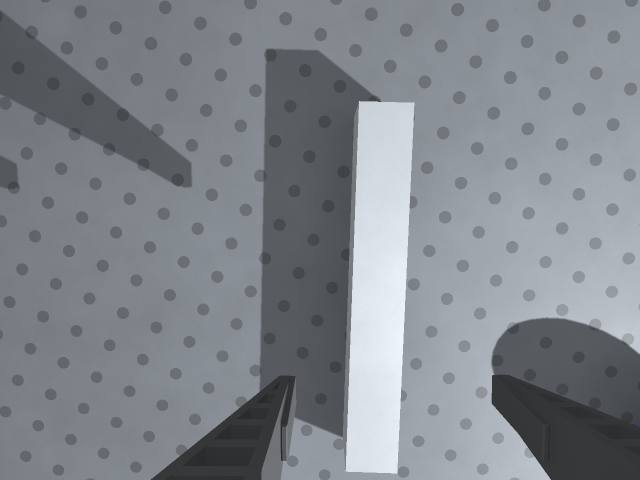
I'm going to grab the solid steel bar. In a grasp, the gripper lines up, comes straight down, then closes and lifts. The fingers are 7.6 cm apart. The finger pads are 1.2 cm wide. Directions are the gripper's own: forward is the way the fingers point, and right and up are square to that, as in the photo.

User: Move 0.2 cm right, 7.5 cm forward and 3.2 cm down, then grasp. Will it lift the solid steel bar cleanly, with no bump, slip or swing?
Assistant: No
